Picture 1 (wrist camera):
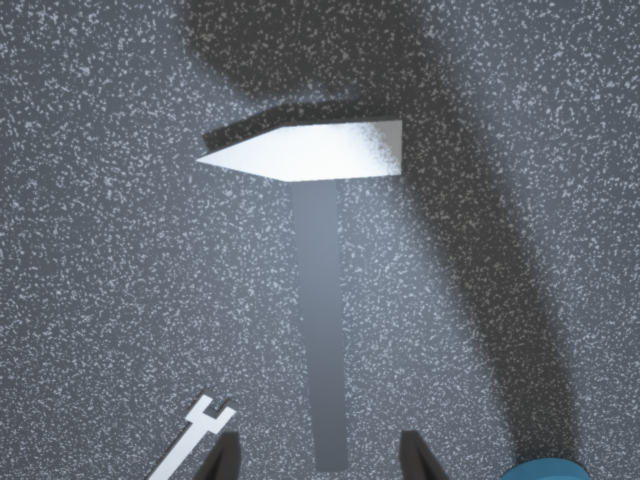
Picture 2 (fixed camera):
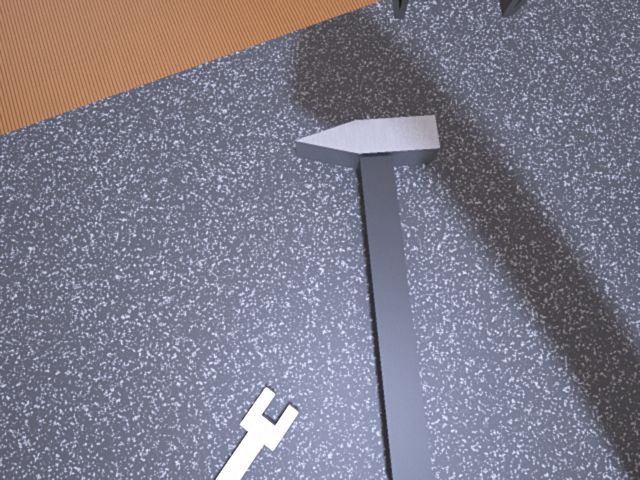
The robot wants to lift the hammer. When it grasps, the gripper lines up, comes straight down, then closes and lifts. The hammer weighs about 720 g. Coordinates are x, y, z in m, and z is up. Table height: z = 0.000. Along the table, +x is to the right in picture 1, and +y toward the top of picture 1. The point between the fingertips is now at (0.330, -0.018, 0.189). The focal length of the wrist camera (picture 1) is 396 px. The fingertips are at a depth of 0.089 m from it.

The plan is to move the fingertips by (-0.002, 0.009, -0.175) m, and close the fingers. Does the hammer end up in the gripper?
Yes.

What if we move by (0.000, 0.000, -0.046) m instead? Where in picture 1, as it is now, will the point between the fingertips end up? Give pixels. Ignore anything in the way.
(319, 325)

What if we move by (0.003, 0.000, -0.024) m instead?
(329, 372)

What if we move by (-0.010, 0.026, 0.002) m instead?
(270, 358)

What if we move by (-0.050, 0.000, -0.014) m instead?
(126, 398)

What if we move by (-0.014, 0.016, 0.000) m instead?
(253, 389)

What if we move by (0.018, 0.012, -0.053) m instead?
(371, 284)
